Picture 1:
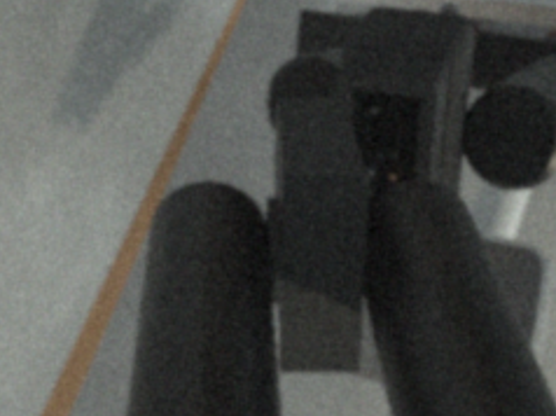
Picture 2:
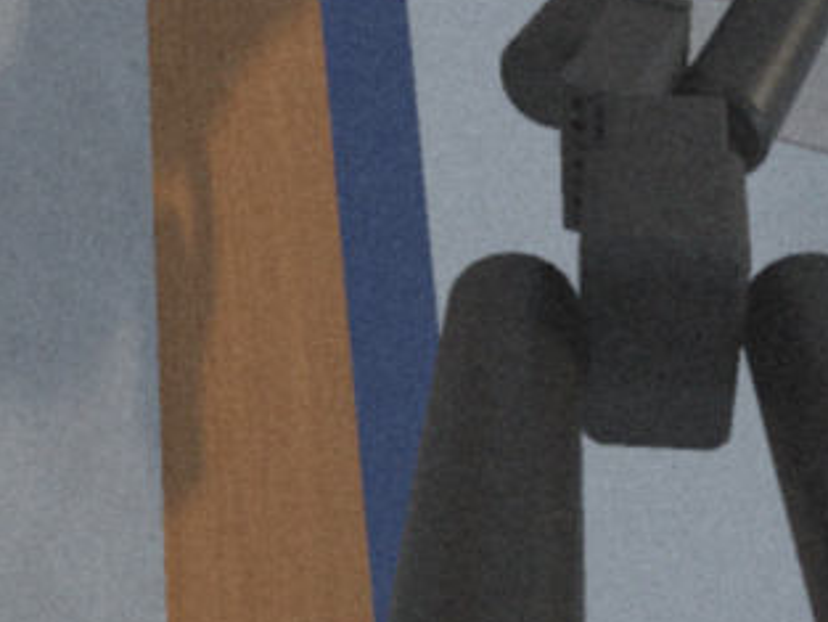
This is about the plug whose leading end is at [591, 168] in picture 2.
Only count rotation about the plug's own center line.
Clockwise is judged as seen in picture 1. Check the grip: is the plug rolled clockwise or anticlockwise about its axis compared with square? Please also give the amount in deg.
0 degrees
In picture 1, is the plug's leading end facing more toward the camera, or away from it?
Away
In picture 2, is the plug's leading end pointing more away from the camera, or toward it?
Toward
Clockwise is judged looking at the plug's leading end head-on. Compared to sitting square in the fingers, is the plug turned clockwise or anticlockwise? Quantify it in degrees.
0 degrees
